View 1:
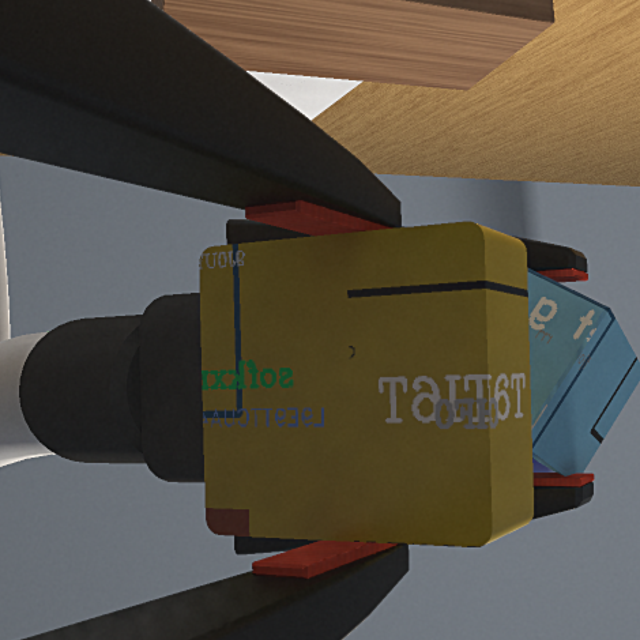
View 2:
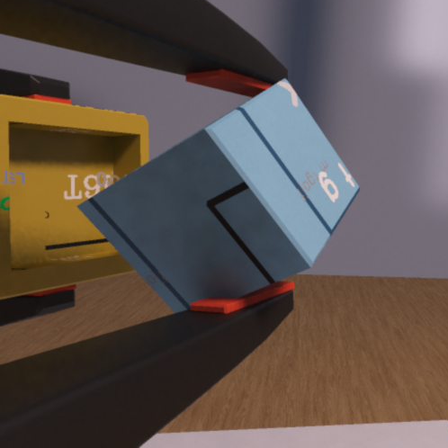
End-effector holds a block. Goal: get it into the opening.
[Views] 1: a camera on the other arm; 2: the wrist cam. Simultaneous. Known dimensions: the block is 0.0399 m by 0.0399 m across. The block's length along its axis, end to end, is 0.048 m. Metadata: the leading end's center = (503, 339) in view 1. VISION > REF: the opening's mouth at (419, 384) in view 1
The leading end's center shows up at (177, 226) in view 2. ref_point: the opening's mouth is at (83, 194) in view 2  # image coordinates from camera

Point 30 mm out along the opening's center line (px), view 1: (488, 381)
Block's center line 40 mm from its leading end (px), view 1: (551, 390)
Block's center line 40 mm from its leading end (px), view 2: (276, 175)
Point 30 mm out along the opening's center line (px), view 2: (156, 192)
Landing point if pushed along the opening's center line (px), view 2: (87, 226)
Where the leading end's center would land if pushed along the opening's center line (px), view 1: (421, 333)

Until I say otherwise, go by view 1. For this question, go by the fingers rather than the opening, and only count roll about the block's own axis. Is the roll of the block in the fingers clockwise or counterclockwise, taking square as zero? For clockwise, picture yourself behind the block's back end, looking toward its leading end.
Counterclockwise

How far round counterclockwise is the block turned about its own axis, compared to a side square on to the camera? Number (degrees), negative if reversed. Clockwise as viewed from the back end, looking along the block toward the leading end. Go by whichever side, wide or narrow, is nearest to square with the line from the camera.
-16

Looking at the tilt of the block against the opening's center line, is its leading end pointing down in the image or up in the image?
Up

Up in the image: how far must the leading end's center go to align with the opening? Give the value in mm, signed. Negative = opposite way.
-10

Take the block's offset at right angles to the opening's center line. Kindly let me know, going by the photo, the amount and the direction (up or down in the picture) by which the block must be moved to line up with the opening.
Down, 10 mm

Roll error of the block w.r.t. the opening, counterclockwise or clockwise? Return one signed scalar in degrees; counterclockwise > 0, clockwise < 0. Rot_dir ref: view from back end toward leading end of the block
28

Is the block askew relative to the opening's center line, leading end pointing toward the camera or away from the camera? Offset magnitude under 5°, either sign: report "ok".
ok

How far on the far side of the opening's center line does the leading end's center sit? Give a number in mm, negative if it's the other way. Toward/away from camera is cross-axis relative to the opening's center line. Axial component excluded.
0

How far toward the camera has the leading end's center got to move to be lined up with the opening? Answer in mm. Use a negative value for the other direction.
0
